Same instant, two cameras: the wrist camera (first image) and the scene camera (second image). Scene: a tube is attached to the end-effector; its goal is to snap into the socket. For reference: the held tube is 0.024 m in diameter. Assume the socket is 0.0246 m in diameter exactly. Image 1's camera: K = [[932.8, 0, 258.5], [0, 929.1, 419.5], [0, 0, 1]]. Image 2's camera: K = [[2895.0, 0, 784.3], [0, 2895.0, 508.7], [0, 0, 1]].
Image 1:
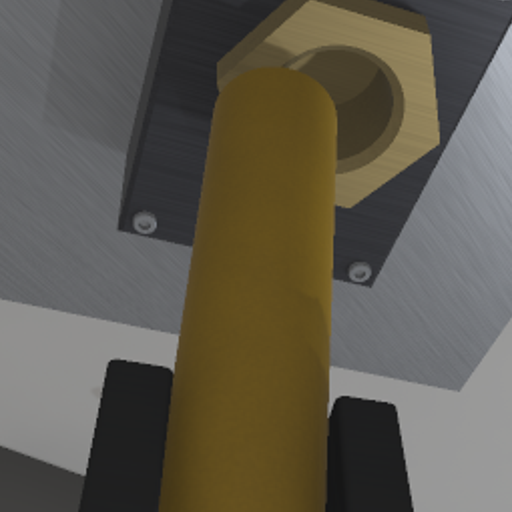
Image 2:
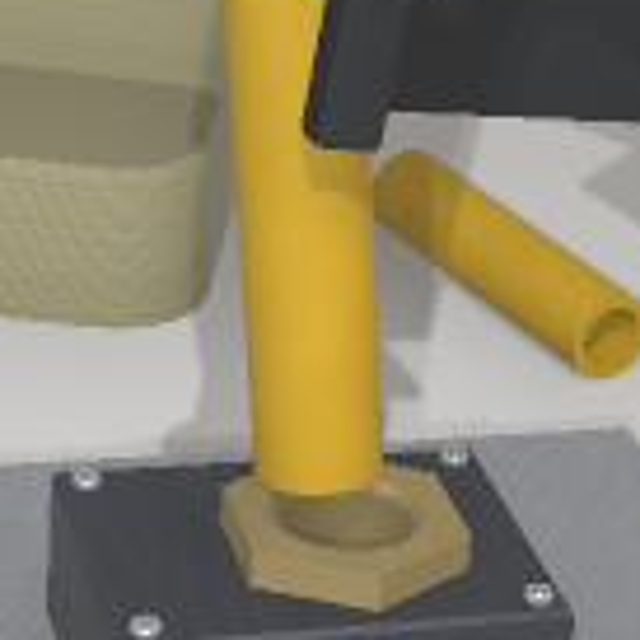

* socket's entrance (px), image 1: (331, 113)
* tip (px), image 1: (274, 121)
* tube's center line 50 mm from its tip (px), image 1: (257, 314)
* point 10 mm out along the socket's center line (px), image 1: (335, 142)
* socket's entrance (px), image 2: (346, 511)
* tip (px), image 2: (319, 464)
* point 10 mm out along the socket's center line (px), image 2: (350, 463)
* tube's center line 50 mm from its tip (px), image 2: (305, 215)
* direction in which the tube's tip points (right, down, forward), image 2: [-0.03, 0.88, 0.48]
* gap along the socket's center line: 3.8 mm
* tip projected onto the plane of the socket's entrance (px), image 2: (317, 482)
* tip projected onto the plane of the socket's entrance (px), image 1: (274, 110)

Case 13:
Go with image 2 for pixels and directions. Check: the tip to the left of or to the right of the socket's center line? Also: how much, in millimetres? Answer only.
left, 5.7 mm

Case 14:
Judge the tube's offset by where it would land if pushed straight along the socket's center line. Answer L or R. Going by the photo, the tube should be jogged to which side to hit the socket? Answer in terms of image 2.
R

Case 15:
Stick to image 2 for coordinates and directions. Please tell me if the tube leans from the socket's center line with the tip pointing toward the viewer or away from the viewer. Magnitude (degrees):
toward, 1°

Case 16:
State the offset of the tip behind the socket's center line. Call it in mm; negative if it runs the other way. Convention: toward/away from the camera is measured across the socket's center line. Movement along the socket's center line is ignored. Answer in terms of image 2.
9.8

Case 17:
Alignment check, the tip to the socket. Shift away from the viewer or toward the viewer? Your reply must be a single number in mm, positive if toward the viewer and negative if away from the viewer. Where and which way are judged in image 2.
9.8

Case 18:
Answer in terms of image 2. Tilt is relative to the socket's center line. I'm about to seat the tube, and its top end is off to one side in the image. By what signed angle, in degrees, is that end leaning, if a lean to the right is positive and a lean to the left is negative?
-7°

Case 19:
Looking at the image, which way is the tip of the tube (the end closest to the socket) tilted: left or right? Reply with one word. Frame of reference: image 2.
right
